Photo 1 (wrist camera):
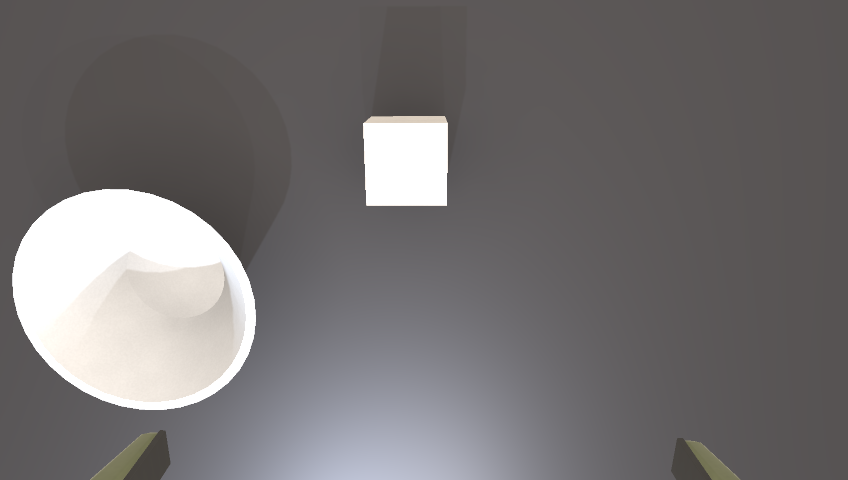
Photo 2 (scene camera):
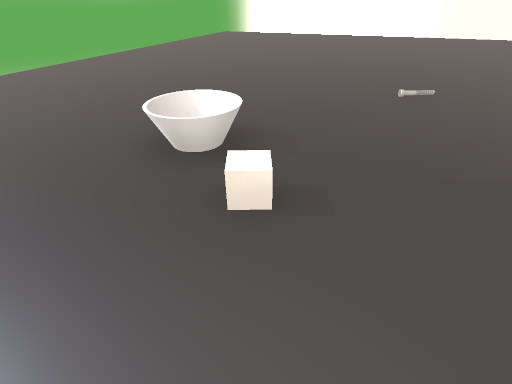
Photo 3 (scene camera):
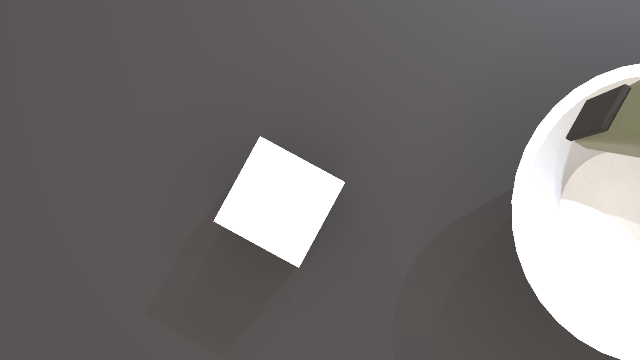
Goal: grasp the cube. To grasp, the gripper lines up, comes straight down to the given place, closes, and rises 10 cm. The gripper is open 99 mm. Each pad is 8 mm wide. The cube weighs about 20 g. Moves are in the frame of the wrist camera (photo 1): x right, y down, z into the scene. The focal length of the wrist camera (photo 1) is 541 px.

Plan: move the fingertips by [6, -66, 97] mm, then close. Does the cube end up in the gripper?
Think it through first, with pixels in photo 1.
Open fingertips: [307, 172] and [570, 176]
Their height above the table: 10 mm
Way in: clear.
The fingers overlap it by 18 mm from their tips.
Width at the pads: 28 mm
Once gripped, the pads press on it about 5° from head-on.
Weight: about 20 g
Center of mass: [407, 158], 6 mm horizontally from the middle of where it's gripped
The pads can hold that.
Answer: Yes
